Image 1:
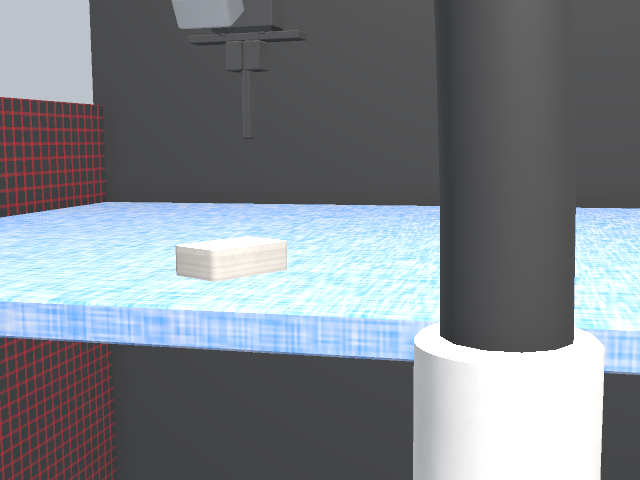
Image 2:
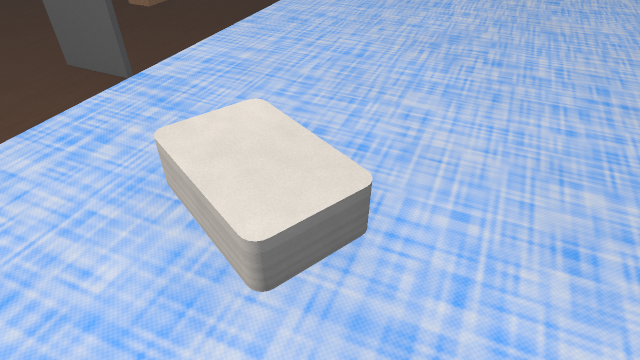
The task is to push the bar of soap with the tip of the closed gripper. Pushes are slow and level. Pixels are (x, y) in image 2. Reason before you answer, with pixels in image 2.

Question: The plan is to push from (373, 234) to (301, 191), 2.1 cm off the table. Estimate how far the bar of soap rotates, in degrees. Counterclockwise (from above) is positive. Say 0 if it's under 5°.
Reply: Center of mass: (258, 178)
Looking along the push, its line passes 0.1 cm left of the center of mass.
That leaves almost no lever to turn it.
Answer: 0
